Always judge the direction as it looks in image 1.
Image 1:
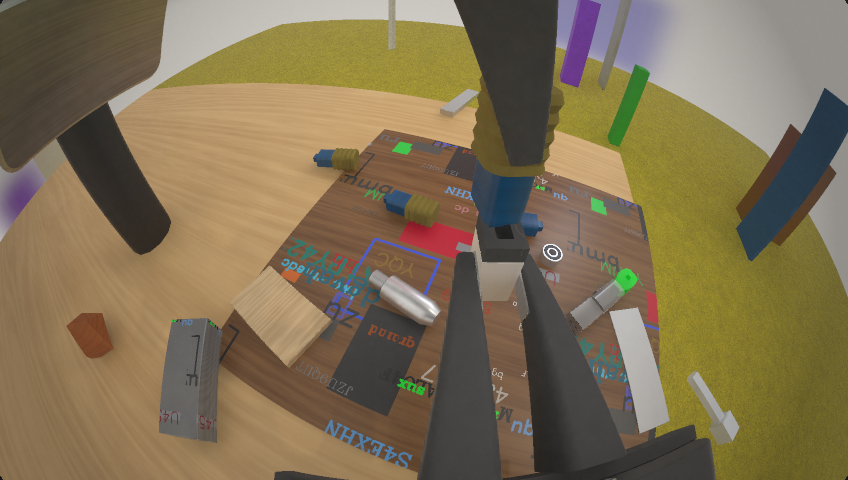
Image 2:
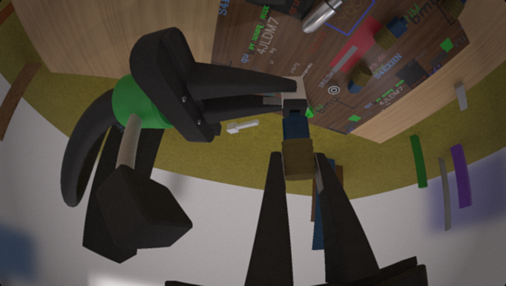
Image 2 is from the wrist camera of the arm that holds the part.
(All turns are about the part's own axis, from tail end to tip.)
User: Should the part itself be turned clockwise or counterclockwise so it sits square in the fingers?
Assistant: clockwise
